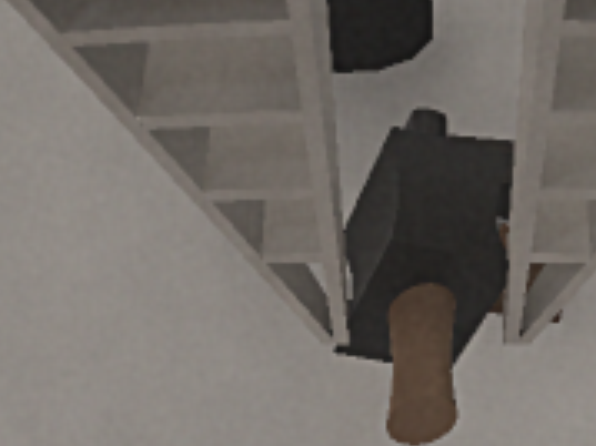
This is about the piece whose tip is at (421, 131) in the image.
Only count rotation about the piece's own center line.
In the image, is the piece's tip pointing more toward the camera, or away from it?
away
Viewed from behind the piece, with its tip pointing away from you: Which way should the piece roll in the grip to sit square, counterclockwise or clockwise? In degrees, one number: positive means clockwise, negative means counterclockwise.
-19
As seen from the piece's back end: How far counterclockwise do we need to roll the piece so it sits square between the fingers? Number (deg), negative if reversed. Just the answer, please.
19
